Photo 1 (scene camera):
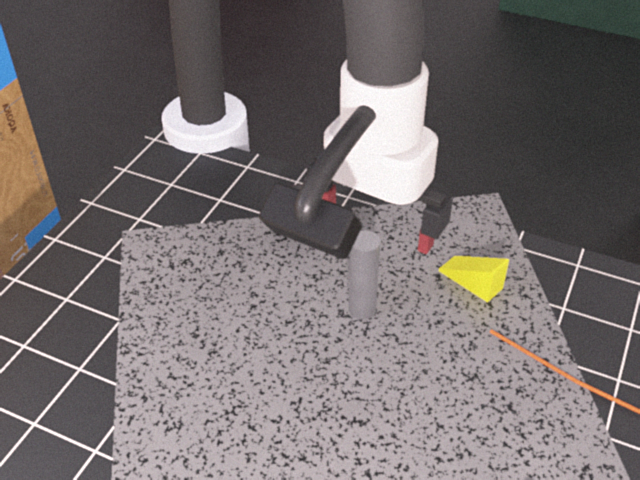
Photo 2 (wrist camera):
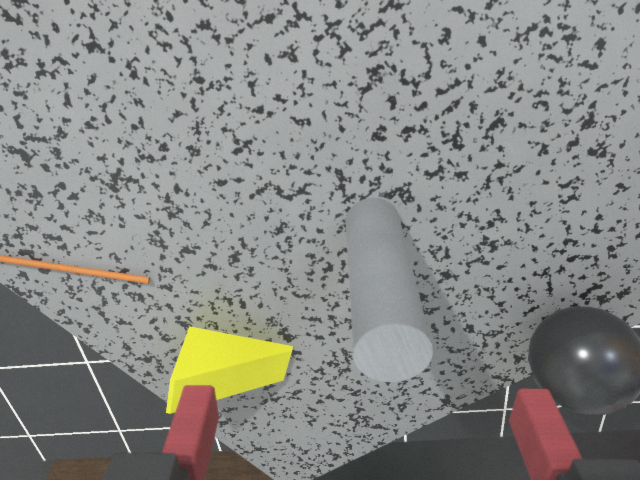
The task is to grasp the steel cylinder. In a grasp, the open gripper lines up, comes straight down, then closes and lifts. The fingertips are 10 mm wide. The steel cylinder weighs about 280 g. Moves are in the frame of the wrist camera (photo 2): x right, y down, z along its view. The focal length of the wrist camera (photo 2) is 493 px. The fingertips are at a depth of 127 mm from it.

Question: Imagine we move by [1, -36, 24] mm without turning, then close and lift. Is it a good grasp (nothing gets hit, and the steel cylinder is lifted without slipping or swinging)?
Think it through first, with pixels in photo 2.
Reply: Open fingertips: [235, 259] and [484, 261]
Their height above the table: 64 mm
Way in: clear.
Between the pads: nothing. They close 5 mm to the side of it.
Answer: No.
